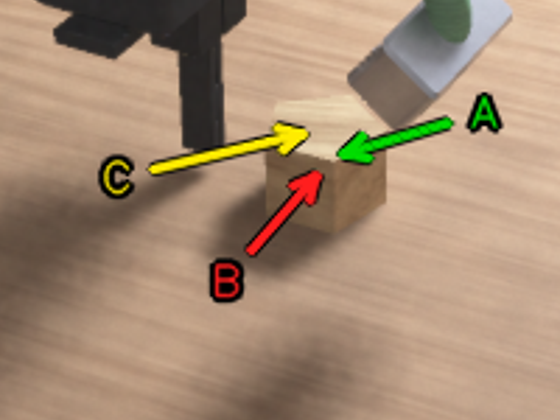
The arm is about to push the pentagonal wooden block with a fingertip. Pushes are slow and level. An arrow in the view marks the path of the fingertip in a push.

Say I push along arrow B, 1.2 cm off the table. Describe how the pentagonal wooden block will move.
It slides along with almost no turn.
